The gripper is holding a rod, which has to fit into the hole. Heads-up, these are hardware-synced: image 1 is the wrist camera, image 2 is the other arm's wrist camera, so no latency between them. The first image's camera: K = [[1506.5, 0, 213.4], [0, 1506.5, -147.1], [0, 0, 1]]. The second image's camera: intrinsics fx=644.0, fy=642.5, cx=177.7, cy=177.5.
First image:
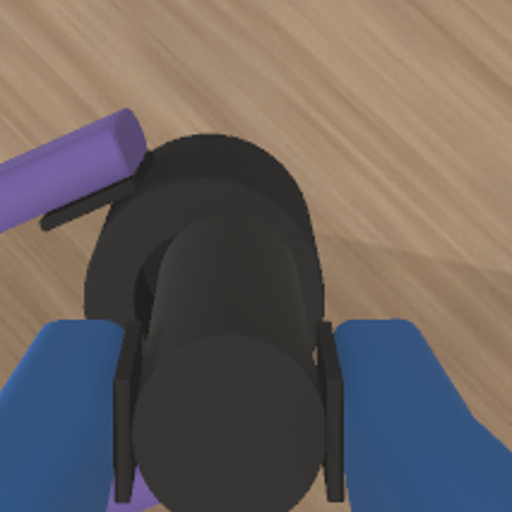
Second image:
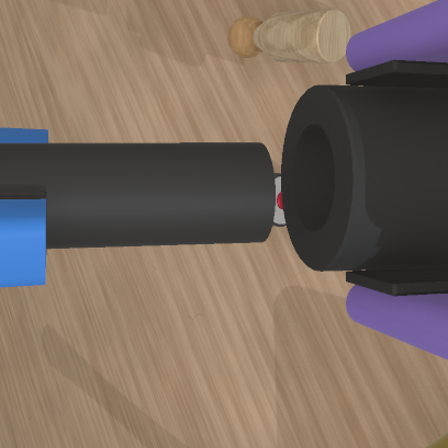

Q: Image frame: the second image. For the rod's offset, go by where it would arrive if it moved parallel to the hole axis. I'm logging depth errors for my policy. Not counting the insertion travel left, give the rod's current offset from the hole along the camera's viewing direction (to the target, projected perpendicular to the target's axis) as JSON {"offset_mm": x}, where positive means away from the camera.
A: {"offset_mm": 5}
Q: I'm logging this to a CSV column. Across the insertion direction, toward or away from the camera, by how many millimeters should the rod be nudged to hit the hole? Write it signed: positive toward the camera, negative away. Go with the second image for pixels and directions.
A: 5
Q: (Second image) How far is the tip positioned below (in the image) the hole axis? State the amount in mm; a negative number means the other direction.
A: 3
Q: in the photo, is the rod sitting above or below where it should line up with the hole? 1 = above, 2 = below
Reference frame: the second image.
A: 2
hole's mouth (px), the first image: (204, 300)
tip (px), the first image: (228, 283)
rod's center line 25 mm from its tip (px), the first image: (228, 341)
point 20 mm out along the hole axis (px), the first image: (200, 347)
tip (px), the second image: (259, 192)
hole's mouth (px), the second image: (312, 178)
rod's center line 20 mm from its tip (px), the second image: (148, 194)
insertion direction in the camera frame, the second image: [0.98, 0.00, 0.19]
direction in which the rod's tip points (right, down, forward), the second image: [0.98, -0.01, 0.17]
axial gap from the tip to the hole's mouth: 8 mm
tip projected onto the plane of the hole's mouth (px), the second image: (301, 192)
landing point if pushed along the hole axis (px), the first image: (228, 267)
